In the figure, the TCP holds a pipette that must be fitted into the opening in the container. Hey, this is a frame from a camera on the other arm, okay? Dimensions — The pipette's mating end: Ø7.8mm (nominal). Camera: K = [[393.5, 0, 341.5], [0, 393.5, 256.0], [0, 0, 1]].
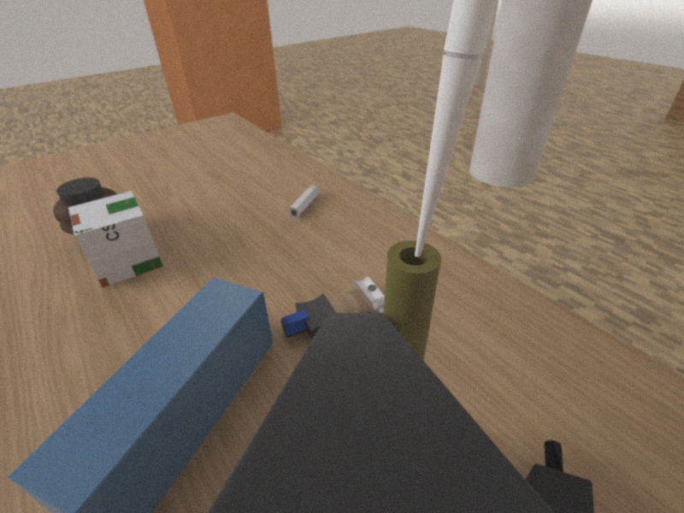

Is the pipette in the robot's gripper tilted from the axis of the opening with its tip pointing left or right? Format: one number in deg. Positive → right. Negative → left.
-5

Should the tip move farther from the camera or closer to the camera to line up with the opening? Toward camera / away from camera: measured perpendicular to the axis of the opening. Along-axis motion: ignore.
farther

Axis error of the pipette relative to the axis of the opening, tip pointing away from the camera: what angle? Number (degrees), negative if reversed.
-6

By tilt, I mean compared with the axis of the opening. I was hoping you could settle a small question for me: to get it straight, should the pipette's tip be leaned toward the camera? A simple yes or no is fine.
No

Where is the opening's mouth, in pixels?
[414, 256]

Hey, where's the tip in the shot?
[417, 255]

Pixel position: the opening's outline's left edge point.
[399, 254]

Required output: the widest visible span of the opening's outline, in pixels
30 px

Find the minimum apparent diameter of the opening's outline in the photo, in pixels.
18 px

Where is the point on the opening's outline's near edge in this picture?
[412, 265]

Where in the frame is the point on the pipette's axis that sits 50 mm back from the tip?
[462, 55]

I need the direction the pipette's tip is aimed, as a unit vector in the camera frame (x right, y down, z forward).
[-0.08, 0.83, 0.55]

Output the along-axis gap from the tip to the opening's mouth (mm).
1 mm

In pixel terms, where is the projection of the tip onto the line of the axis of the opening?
[414, 252]

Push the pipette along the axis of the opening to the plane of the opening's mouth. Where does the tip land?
[417, 258]
